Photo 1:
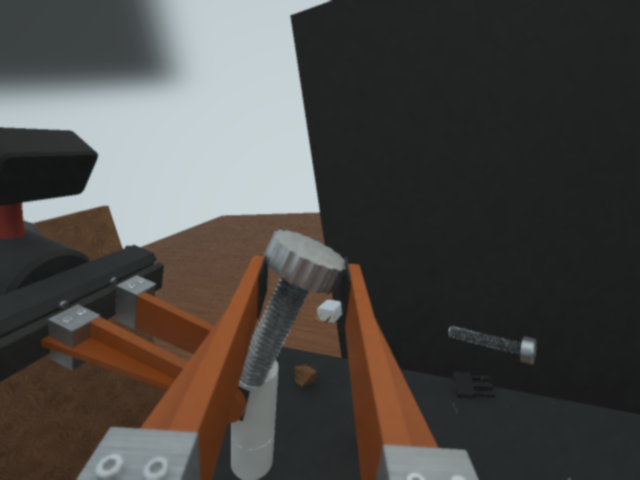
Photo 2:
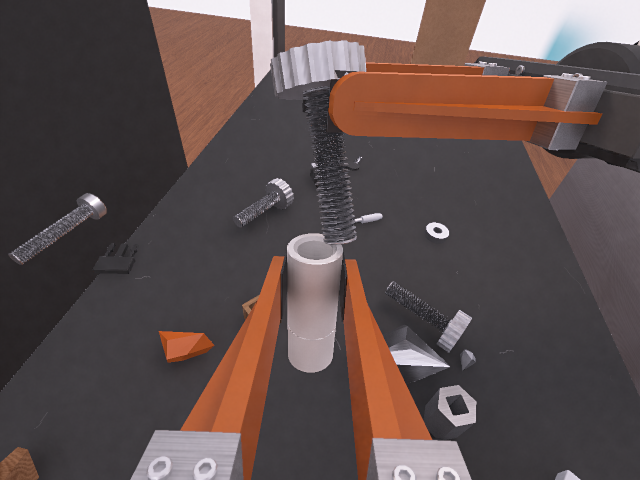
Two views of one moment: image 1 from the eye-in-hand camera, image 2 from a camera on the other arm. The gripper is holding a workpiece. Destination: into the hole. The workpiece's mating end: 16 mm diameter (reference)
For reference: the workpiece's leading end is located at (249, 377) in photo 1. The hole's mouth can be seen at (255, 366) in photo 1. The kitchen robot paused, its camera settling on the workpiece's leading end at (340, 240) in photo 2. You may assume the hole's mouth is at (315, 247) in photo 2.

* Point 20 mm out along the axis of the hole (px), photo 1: (256, 336)
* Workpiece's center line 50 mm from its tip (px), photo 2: (325, 126)
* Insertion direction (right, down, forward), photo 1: [-0.09, 0.94, 0.34]
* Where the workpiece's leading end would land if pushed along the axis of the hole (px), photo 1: (249, 382)
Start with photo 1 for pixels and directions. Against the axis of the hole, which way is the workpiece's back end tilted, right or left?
Right
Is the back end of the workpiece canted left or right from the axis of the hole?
Right
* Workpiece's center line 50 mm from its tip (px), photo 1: (288, 297)
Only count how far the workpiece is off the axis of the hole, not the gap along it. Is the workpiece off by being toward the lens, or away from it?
Toward the lens, 11 mm.
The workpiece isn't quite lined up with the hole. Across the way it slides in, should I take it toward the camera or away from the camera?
away
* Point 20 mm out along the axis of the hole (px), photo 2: (317, 207)
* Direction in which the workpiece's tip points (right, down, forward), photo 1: [-0.43, 0.88, 0.23]
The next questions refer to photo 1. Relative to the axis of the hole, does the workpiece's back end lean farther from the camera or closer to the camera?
Farther
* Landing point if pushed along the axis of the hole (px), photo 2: (339, 245)
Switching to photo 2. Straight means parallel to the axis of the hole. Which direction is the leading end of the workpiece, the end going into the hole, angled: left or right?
right
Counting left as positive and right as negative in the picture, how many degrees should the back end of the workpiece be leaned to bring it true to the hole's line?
-11.3°
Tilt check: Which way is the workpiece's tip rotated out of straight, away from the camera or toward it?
The tip is rotated 17.3° toward the camera.
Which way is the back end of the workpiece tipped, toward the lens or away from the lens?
Away from the lens
